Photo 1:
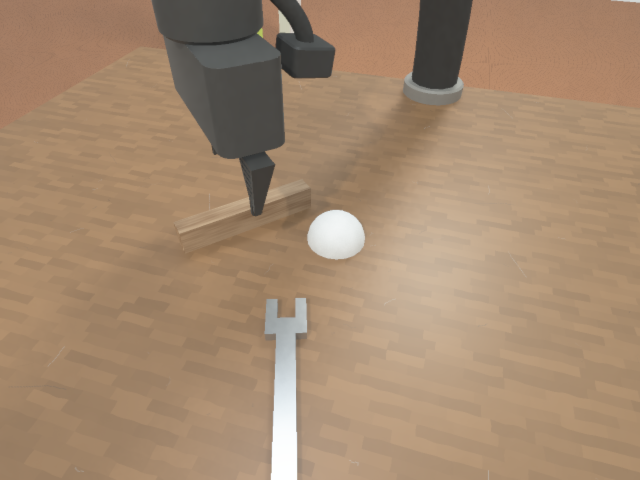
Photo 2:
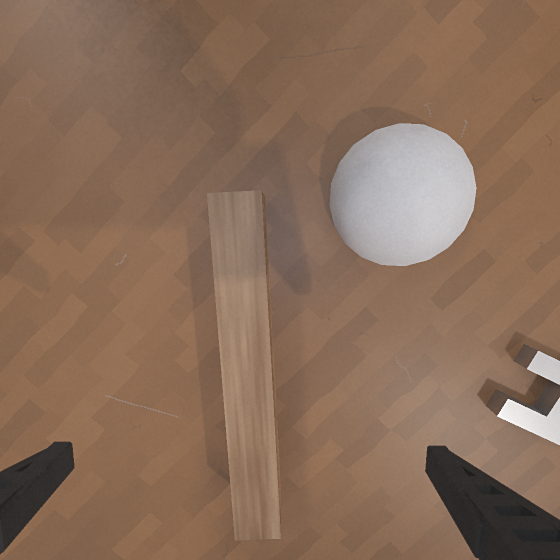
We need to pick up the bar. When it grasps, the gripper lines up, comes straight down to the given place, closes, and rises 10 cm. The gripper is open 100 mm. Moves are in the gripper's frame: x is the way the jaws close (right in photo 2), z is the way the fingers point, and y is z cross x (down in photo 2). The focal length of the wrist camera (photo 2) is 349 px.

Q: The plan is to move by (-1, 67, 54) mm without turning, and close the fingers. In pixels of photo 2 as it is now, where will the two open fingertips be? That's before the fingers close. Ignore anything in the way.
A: (152, 508) and (365, 511)

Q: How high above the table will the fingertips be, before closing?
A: 4 mm

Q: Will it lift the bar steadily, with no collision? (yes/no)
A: no

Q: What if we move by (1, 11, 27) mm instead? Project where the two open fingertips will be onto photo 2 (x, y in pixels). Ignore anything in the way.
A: (122, 434) and (396, 437)

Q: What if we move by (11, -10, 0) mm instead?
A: (109, 423) and (465, 427)
